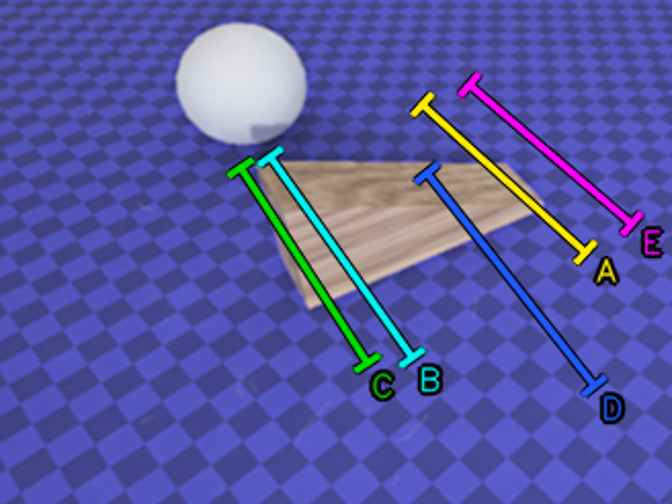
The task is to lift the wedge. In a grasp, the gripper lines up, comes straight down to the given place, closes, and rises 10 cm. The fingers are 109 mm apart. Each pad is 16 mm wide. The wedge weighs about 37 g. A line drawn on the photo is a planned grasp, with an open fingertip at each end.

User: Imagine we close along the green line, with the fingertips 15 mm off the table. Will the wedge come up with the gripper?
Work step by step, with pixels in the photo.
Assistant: Open fingertips: (240, 167) and (367, 363)
Way in: clear.
The fingers overlap it by 29 mm from their tips.
Width at the pads: 27 mm
Once gripped, the pads press on it head-on.
Weight: about 37 g
Center of mass: (379, 216), 31 mm horizontally from the middle of where it's gripped
The pads can hold that.
Answer: Yes.
